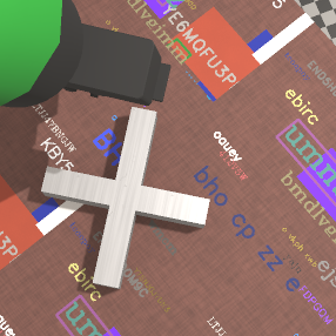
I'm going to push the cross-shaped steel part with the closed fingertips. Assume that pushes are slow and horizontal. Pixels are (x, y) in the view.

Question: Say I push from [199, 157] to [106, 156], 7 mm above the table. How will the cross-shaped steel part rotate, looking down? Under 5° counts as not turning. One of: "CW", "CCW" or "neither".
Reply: CCW
